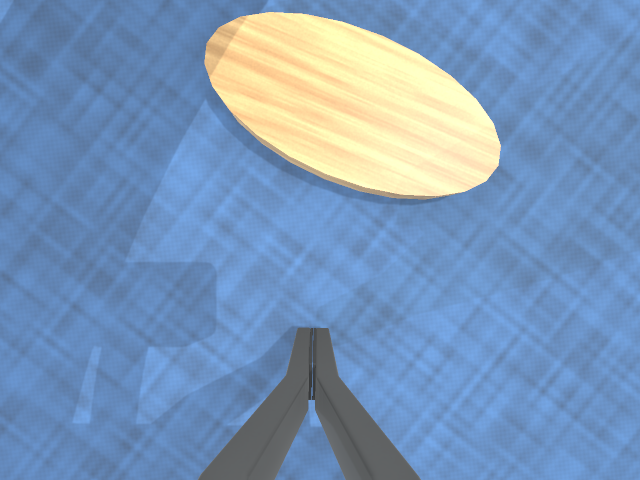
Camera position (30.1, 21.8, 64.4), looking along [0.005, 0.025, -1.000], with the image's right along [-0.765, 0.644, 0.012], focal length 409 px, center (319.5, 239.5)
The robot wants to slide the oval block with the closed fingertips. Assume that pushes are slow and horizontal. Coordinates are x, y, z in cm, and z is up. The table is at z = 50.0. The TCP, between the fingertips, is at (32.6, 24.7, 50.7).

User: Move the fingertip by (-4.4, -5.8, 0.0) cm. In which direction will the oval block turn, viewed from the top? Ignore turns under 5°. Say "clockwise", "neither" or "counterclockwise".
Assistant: clockwise
